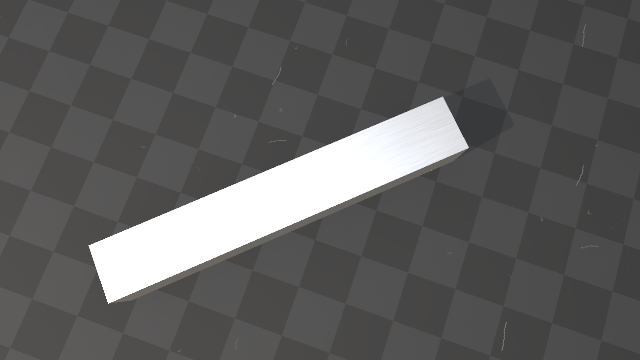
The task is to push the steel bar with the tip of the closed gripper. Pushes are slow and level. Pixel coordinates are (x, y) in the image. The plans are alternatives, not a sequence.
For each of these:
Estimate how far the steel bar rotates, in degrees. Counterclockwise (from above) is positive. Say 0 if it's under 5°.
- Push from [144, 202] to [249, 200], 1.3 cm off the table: 11
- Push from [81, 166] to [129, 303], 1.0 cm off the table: 17
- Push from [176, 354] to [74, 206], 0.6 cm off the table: -25
